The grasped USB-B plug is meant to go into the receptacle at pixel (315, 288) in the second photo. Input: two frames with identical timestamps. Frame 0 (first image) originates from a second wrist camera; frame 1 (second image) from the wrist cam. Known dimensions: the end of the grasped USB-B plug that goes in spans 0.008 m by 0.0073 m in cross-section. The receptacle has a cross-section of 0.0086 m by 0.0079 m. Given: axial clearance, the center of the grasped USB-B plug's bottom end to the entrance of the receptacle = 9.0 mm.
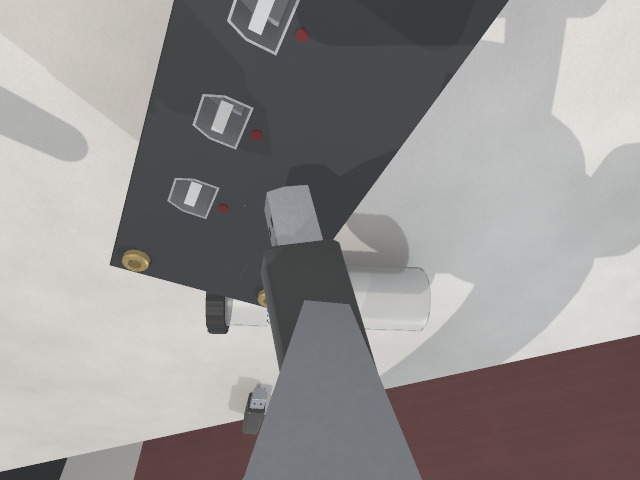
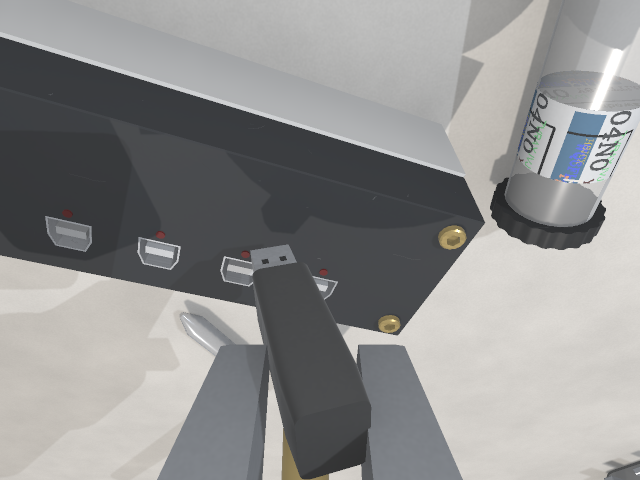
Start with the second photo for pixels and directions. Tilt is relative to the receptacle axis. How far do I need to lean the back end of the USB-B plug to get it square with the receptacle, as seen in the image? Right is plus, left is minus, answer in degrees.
-14.2°
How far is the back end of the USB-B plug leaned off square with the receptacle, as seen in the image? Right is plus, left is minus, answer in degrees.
14.2°
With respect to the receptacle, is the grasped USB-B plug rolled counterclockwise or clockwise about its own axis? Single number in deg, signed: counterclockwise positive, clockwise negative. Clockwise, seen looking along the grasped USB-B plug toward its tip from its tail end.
+18.6
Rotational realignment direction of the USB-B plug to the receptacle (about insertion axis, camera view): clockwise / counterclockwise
clockwise
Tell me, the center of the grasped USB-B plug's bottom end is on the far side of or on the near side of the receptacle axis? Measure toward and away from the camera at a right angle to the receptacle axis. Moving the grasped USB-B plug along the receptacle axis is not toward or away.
Near side
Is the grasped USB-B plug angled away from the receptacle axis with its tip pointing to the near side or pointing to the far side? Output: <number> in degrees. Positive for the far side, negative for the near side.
+16.0
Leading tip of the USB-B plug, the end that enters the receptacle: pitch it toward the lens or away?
Toward the lens
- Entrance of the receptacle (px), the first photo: [192, 196]
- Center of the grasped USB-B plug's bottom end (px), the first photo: [284, 198]
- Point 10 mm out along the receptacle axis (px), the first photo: [182, 229]
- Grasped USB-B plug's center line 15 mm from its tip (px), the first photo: [302, 271]
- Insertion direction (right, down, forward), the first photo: [-0.03, -0.70, 0.71]
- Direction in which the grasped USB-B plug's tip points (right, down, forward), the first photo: [-0.23, -0.86, 0.45]
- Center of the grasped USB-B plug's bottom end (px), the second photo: [270, 262]
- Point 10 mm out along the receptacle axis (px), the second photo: [314, 320]
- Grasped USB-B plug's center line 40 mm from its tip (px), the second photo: [323, 411]
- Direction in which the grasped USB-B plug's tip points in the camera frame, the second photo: [-0.27, -0.44, 0.86]
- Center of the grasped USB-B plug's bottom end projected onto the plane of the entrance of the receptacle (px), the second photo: [274, 234]
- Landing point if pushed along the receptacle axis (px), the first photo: [286, 170]
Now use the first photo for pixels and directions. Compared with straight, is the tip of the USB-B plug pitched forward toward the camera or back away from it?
The tip is pitched forward toward the camera.
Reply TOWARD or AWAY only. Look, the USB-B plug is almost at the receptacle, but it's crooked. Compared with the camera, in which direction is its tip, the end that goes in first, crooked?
TOWARD
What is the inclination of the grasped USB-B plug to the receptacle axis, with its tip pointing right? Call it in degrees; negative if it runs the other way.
-16.2
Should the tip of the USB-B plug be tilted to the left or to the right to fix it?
The tip should be tilted to the right.
